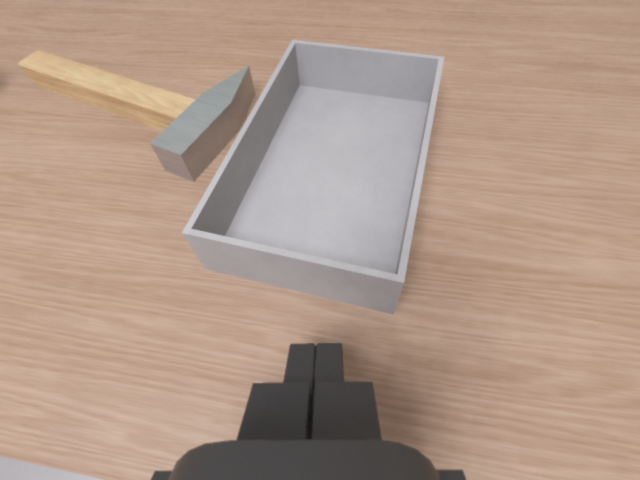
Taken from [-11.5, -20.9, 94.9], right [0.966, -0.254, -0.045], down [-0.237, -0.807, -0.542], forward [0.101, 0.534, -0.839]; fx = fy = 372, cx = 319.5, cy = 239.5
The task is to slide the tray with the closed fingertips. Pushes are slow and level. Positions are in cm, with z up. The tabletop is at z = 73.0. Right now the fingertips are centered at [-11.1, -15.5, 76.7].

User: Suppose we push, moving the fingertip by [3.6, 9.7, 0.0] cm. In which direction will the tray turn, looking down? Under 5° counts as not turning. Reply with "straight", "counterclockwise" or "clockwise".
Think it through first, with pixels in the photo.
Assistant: The push goes from [316, 350] to [333, 189].
In the photo, it goes mostly up.
The center of mass is at [334, 161]. Projected to the push's height, it's at [334, 138].
The push's line passes through the center of mass.
Pushing up, through the center of mass, slides it with almost no turn.
Answer: straight

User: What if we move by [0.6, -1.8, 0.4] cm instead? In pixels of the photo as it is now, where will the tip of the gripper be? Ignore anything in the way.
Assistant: [337, 383]

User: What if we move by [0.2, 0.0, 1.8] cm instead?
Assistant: [319, 337]
